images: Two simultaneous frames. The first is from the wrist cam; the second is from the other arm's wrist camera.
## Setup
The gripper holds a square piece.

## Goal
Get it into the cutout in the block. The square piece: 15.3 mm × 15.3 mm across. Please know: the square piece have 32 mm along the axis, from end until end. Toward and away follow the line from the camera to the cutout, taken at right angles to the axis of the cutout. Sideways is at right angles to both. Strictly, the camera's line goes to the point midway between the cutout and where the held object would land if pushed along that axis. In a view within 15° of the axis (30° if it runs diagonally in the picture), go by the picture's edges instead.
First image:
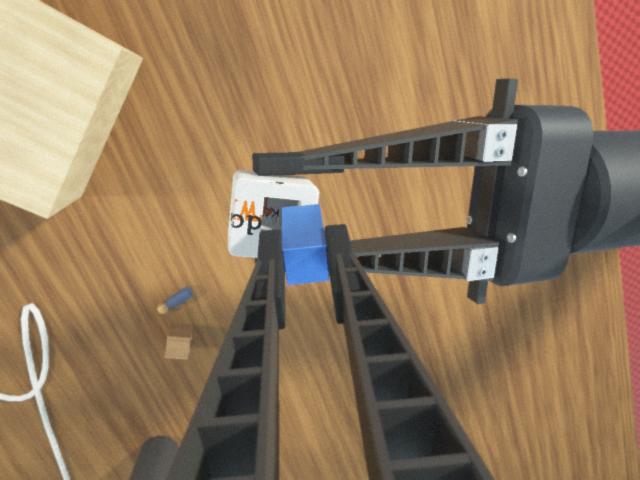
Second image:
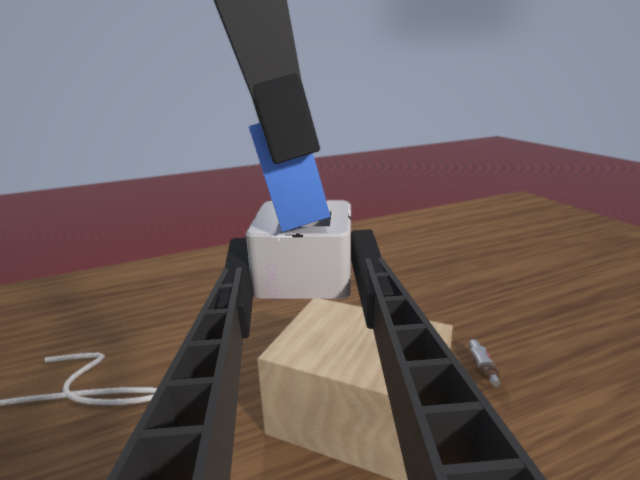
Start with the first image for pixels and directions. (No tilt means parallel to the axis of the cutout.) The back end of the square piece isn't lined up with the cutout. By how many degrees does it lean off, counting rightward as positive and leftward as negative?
-12°

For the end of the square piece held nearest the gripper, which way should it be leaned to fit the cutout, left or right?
right

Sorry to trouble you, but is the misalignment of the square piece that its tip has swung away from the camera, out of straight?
No

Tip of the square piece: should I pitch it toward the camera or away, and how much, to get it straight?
Away, 10°

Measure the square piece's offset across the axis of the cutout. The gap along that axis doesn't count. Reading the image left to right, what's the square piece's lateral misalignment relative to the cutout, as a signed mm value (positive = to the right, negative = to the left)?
+7.1 mm

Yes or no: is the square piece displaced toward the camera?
No

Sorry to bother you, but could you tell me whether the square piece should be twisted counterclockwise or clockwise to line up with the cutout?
Clockwise
